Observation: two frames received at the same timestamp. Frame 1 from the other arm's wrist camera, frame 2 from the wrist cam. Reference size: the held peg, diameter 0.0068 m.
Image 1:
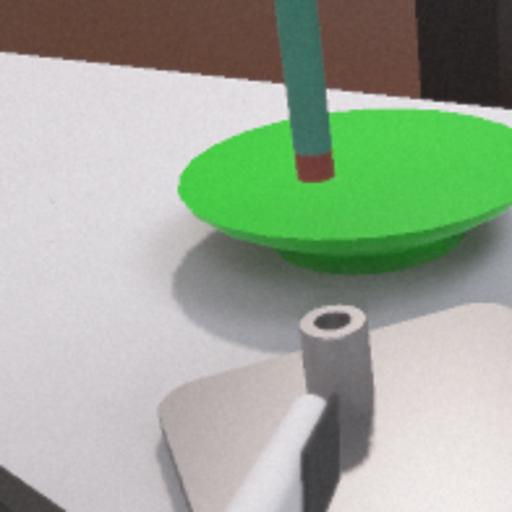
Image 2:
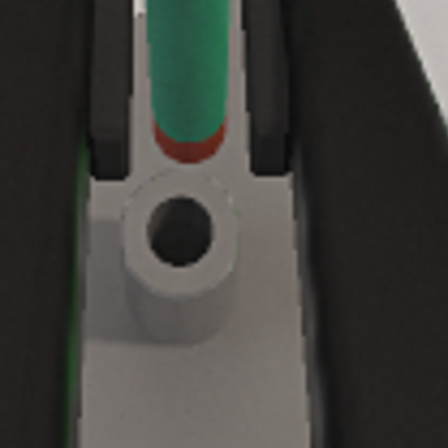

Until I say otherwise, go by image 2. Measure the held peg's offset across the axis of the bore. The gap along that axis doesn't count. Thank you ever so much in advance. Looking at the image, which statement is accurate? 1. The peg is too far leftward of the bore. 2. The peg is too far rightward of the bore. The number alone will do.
2
